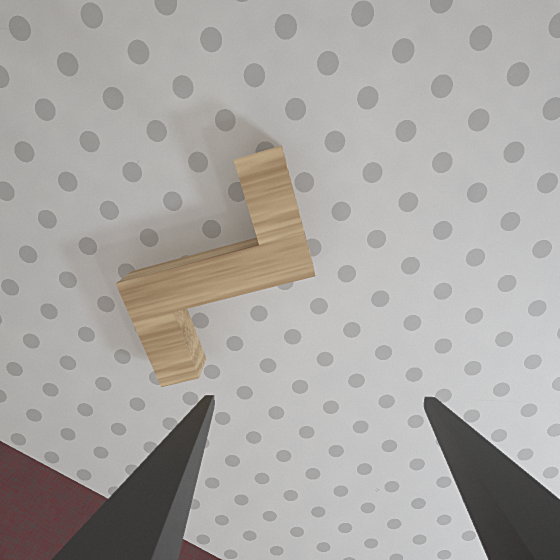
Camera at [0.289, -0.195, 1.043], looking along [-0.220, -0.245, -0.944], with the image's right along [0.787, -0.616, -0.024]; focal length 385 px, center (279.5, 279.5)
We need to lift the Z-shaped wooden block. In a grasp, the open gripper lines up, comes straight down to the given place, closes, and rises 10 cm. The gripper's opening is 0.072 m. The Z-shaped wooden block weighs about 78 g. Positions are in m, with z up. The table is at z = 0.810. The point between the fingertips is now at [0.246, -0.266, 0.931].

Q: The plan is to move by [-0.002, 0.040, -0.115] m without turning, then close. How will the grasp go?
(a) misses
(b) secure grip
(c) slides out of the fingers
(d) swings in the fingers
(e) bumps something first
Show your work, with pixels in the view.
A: Open fingertips: [203, 239] and [322, 239]
Their height above the table: 0.006 m
Way in: clear.
The fingers overlap it by 0.018 m from their tips.
Width at the pads: 0.031 m
Once gripped, the pads press on it about 15° from head-on.
Weight: about 78 g
Center of mass: [218, 273], 0.037 m horizontally from the middle of where it's gripped
The pads can hold that.
Answer: b

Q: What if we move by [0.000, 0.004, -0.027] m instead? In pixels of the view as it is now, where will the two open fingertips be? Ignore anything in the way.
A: [220, 351] and [396, 352]

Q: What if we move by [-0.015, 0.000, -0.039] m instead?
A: [205, 363] and [365, 364]
